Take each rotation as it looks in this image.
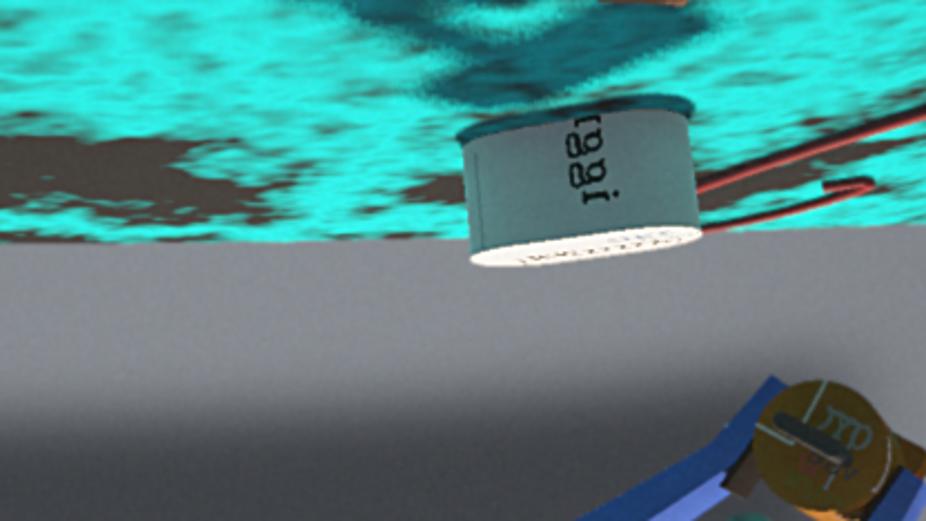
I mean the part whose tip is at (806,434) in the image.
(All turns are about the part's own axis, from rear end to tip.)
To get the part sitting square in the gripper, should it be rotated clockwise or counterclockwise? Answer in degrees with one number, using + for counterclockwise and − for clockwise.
-7
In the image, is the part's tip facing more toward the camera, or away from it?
Toward
